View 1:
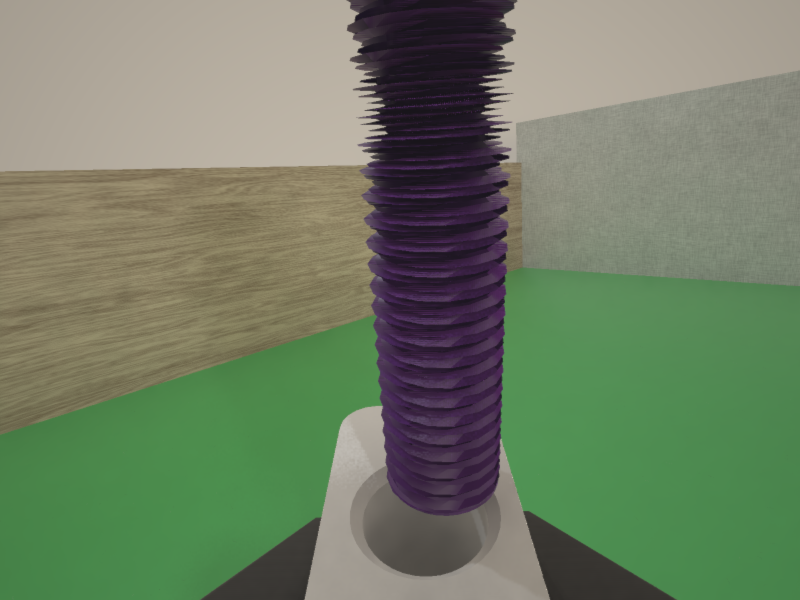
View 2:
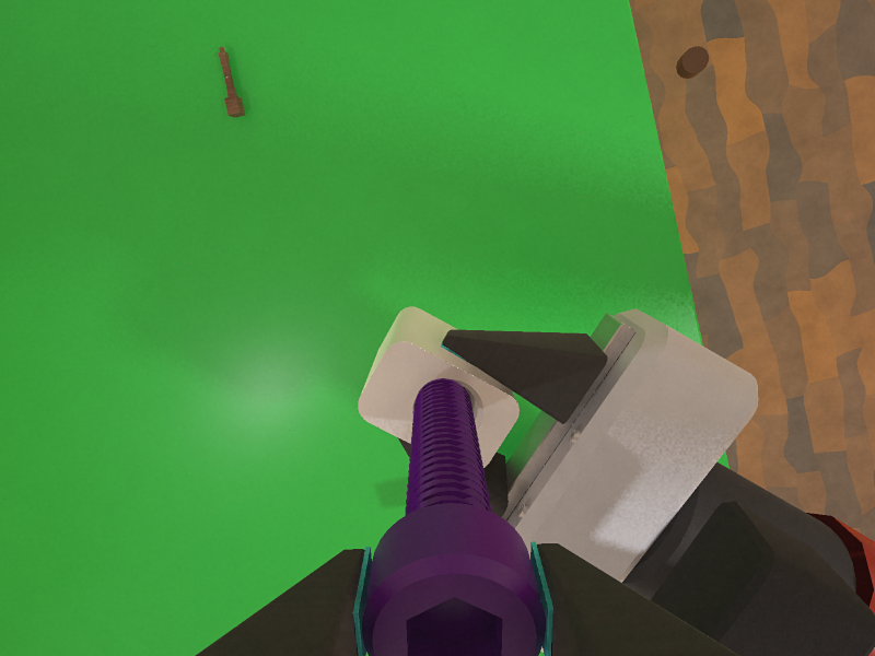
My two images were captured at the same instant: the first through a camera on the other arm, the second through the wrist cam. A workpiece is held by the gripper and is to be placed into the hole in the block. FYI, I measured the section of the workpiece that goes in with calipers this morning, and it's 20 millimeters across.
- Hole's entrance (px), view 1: (424, 509)
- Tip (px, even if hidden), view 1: (442, 472)
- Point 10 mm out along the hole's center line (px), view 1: (422, 462)
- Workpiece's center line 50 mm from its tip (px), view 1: (435, 182)
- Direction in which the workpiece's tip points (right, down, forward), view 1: [0.06, 0.92, 0.39]
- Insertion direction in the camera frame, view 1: [0.05, 0.93, 0.37]
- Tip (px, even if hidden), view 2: (442, 403)
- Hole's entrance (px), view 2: (448, 412)
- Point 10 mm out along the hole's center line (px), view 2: (448, 424)
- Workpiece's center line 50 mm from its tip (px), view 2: (446, 486)
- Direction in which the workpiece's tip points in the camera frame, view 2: [0.00, -0.27, 0.96]
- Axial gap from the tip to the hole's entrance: 4 mm
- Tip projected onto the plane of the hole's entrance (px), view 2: (442, 399)
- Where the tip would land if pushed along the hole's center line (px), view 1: (443, 489)

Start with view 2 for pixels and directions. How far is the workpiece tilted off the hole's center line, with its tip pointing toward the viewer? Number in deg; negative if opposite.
1

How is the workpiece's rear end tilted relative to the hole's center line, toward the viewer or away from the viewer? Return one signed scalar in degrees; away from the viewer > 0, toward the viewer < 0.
1

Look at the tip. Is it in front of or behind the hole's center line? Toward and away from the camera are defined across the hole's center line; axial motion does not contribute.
In front

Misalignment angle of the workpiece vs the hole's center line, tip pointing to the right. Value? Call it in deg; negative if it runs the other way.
-1

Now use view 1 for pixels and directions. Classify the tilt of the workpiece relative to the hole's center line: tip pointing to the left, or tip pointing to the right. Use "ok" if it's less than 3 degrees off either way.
ok

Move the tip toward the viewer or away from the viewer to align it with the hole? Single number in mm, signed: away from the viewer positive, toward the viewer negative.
-4
